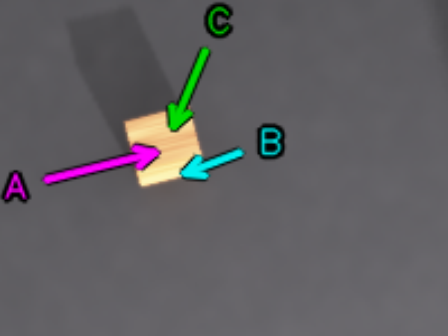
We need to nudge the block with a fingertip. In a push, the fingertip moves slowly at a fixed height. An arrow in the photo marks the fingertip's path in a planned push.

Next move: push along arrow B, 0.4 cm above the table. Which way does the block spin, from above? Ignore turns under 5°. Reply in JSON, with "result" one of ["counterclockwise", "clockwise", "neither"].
{"result": "clockwise"}
